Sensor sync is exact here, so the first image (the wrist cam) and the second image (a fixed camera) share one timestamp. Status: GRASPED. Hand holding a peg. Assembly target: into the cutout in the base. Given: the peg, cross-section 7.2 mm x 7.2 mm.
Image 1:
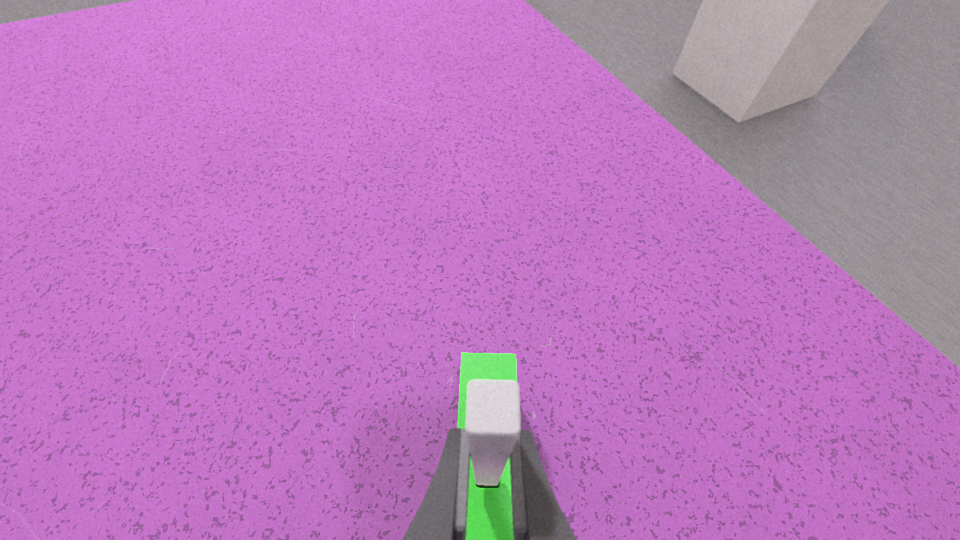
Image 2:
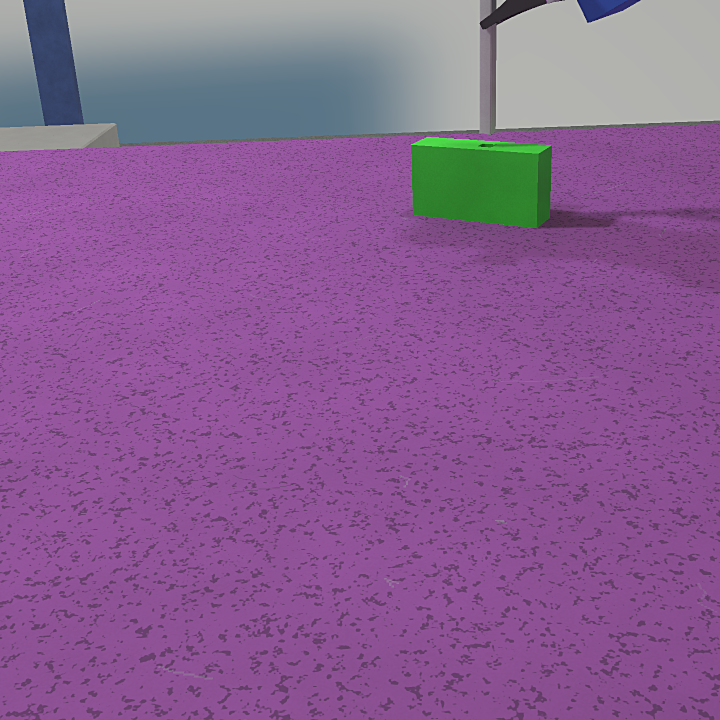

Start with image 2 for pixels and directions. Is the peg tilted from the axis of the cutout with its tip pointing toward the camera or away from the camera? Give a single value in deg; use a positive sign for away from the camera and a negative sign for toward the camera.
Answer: 0
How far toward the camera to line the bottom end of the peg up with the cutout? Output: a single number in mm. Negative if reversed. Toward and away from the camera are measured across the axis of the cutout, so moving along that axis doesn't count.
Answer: -0.5
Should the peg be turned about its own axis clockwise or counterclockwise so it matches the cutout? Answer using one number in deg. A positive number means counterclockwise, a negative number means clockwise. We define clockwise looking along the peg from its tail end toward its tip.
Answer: 0
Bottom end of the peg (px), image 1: (487, 472)
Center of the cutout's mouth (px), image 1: (488, 473)
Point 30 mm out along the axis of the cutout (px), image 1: (489, 461)
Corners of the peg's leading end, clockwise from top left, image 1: (475, 459), (498, 459), (498, 485), (475, 485)
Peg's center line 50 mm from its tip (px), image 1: (489, 445)
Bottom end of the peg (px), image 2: (487, 132)
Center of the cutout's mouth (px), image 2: (487, 145)
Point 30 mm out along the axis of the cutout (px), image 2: (487, 89)
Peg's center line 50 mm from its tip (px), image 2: (487, 37)
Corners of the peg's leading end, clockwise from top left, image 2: (478, 133), (483, 131), (496, 131), (491, 134)
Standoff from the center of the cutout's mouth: 6.9 mm
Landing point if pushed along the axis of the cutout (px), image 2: (487, 145)
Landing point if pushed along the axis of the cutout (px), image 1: (486, 474)
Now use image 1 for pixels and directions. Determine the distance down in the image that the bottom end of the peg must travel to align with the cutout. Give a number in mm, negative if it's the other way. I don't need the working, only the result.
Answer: -0.3
